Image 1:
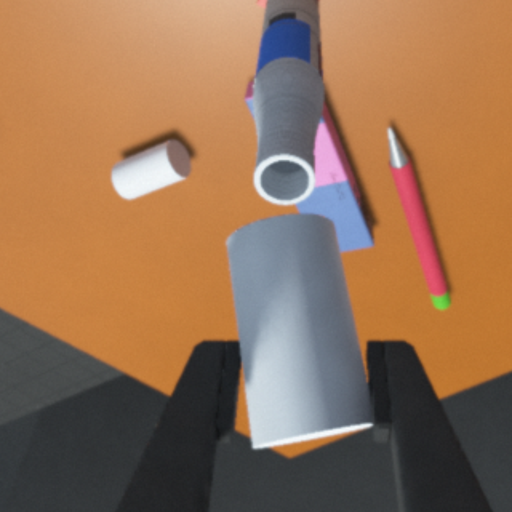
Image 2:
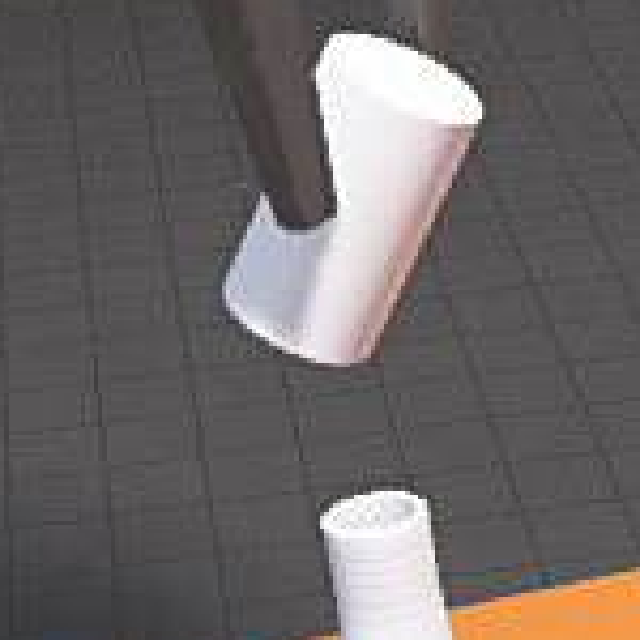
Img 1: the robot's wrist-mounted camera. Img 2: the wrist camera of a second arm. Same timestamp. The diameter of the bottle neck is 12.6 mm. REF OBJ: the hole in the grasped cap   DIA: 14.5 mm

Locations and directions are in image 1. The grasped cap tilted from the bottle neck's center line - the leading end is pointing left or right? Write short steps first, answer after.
Leading end at (280, 233)
30 mm back along its center line: (312, 422)
If it were straight, that would be at (273, 383)
The difference has a component of 43.5 px right
At about 7.16 px/mm, that's 43.5 / 7.16 = 6.1 mm
Its rear end leans asin(6.1 / 30) = 12° that way, so its leading end points left
Answer: left

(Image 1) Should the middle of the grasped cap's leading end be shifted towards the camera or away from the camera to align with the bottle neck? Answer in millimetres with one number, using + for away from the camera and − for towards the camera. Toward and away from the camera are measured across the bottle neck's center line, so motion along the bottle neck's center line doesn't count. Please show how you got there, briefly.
Image 1: leading end at (280, 233), bottle neck at (284, 180)
Image 2: leading end at (297, 320), bottle neck at (374, 513)
Let g be the gap along the axis, d the offset away from image 1's camera, and s the offset to the right in image 1
s ≈ -0.3 mm
In image 1 it looks 9.0 mm out along the axis: 0.58 g + 0.82 d = 9.0
In image 2 it looks 23.5 mm out along the axis: 0.92 g - 0.24 d + 0.31 s = 23.5
Solving: g = 24.1 mm, d = -6.0 mm
Answer: 6.0

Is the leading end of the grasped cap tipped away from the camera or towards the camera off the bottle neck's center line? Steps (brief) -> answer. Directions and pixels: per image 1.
If it were straight, the grasped cap would be seen about 40° from end-on
It's seen about 71° from end-on
Its rear end leans 71 - 40 = 31° away from the camera, so its leading end points towards the camera
Answer: towards

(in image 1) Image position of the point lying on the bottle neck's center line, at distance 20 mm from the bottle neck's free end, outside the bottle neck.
(282, 244)

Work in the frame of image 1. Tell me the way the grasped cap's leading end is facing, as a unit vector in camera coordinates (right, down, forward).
[-0.17, -0.89, 0.42]

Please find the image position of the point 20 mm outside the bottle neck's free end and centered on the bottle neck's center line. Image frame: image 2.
(346, 355)

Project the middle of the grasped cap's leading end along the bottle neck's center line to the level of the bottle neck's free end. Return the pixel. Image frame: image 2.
(331, 509)

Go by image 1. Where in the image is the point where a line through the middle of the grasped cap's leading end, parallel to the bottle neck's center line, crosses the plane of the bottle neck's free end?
(284, 156)
